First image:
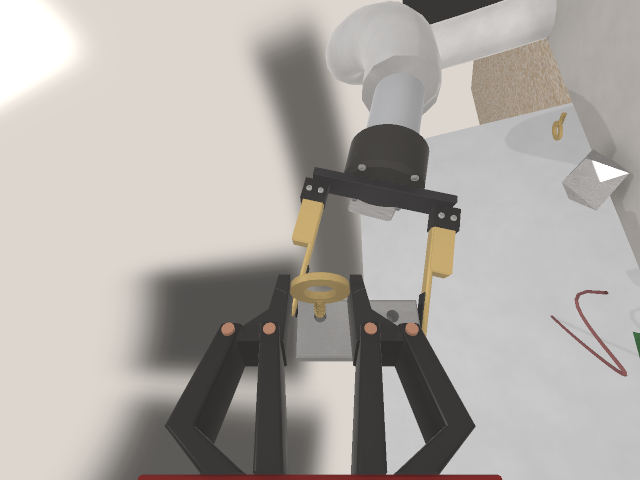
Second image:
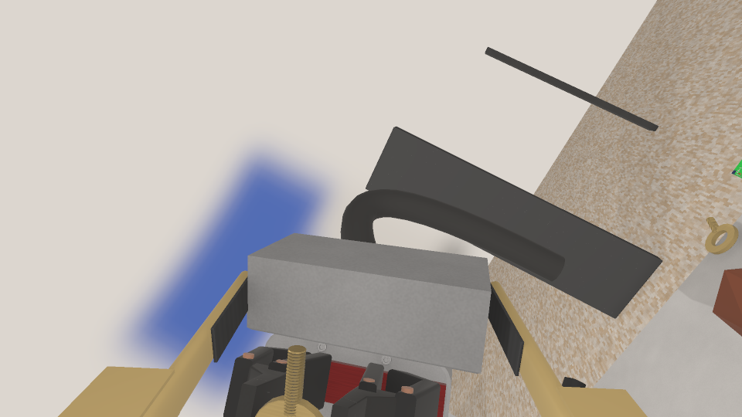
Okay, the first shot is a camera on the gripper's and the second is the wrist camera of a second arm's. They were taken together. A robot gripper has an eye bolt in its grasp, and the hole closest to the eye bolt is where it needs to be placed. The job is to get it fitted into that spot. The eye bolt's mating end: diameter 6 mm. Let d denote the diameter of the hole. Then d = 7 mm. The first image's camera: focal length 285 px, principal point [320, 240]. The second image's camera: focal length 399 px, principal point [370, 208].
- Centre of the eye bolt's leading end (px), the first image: [319, 312]
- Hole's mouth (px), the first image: [320, 316]
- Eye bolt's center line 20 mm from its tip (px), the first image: [319, 297]
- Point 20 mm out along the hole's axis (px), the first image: [320, 307]
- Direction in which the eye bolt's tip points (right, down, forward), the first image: [0.00, 0.56, 0.83]
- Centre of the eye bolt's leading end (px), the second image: [297, 348]
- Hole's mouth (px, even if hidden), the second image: [298, 324]
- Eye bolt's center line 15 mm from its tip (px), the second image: [293, 393]
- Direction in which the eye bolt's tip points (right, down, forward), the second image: [0.09, -0.99, -0.06]
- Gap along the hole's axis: 0.008 m
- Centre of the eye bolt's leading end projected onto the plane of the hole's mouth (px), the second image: [298, 324]
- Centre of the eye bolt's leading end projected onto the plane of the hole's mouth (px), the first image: [319, 315]
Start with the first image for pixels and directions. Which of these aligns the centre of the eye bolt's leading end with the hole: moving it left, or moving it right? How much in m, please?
0.000 m
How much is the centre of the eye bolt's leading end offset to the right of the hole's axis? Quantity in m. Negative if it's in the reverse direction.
0.000
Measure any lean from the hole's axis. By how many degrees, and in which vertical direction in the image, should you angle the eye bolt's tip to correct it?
6° up
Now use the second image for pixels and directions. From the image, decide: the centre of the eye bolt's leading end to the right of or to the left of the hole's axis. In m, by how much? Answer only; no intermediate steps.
0.000 m
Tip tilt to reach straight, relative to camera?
6° toward the camera.
